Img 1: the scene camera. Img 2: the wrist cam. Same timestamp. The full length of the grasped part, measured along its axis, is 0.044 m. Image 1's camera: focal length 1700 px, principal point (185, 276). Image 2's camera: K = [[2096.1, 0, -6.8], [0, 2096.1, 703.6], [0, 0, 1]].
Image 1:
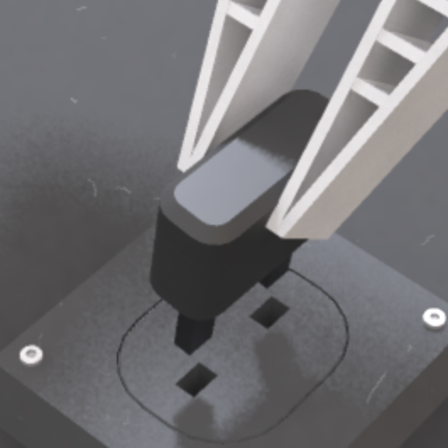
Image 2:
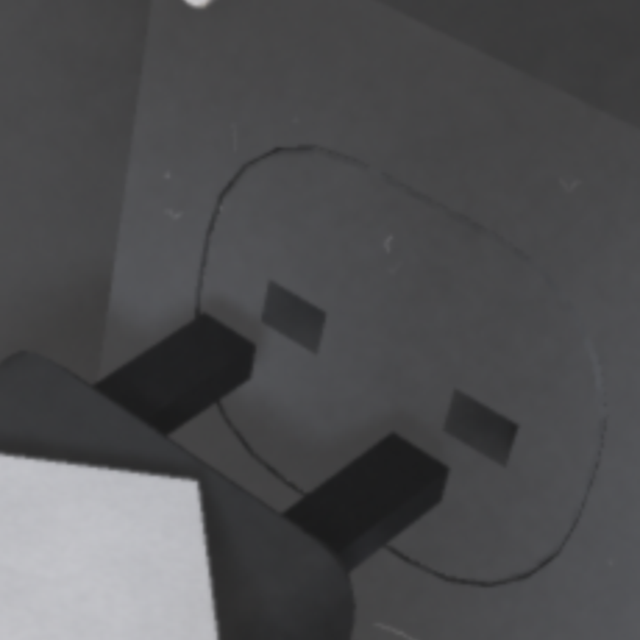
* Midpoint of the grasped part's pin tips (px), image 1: (231, 308)
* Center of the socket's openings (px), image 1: (233, 345)
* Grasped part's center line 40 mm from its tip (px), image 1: (258, 172)
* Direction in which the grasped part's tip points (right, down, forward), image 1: [-0.09, 0.59, 0.80]
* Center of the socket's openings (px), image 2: (384, 371)
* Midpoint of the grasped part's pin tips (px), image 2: (323, 401)
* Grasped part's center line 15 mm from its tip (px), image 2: (212, 480)
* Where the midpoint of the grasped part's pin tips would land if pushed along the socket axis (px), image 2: (391, 361)
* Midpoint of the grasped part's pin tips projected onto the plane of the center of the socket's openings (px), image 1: (229, 340)
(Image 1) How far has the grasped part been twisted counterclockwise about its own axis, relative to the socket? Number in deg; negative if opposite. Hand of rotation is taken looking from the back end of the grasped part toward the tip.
-1
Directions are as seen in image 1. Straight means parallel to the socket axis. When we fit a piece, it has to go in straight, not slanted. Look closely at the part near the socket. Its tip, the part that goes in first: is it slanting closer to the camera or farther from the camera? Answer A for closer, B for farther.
B
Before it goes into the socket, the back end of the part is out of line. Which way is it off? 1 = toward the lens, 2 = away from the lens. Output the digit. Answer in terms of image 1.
1
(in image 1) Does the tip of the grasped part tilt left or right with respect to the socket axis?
Left
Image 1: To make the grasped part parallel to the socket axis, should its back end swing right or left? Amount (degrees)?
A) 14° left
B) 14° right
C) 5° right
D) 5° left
D
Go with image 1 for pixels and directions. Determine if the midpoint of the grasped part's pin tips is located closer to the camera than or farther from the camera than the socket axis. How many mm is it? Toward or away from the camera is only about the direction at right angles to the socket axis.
Farther, 1.2 mm
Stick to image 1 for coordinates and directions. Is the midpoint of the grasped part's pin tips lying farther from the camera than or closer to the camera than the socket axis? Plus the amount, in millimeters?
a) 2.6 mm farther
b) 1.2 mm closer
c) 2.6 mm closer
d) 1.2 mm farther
d
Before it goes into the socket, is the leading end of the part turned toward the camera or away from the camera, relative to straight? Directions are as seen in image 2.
toward
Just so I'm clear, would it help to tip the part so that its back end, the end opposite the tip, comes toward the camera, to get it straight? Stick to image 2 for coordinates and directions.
Yes
